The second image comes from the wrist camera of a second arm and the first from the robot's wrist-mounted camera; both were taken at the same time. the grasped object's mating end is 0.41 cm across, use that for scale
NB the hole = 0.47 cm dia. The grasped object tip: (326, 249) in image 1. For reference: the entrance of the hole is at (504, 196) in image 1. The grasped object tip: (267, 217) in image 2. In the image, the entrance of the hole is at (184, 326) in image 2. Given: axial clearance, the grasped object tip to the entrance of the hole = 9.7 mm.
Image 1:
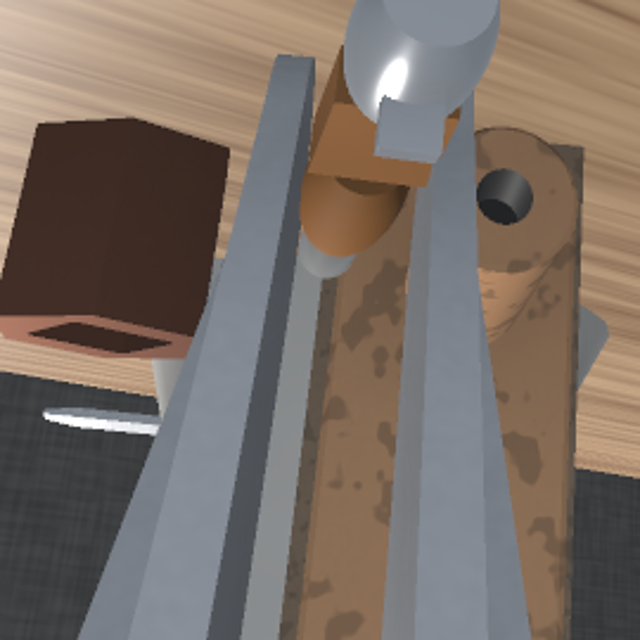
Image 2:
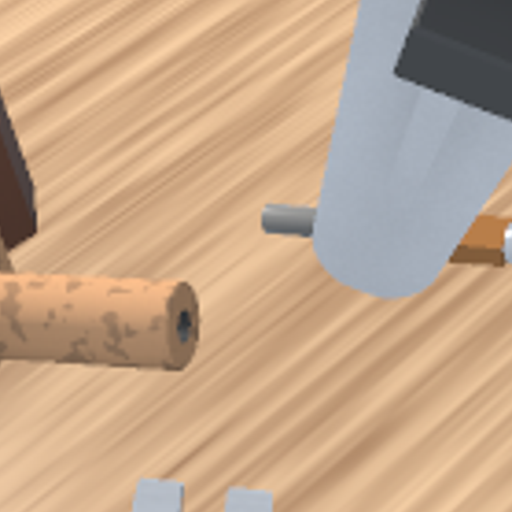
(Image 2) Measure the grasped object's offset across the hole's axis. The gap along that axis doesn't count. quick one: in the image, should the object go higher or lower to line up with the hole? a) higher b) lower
b
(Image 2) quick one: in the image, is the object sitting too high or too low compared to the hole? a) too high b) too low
a
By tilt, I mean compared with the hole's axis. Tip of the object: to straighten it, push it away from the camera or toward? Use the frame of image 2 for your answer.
Toward
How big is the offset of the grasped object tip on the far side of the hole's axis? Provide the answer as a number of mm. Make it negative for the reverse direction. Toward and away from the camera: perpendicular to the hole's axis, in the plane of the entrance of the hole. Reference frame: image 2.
4.6
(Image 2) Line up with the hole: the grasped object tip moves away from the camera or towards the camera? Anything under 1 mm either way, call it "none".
towards
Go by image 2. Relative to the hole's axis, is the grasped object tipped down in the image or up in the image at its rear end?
down
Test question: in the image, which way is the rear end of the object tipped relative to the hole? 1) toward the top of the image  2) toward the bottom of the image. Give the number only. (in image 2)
2
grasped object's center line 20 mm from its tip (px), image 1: (362, 168)
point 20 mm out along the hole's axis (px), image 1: (541, 112)
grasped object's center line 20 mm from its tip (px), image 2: (403, 231)
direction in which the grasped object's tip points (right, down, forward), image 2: [-0.92, -0.11, 0.37]
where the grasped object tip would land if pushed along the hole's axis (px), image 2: (201, 215)
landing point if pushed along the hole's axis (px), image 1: (325, 281)
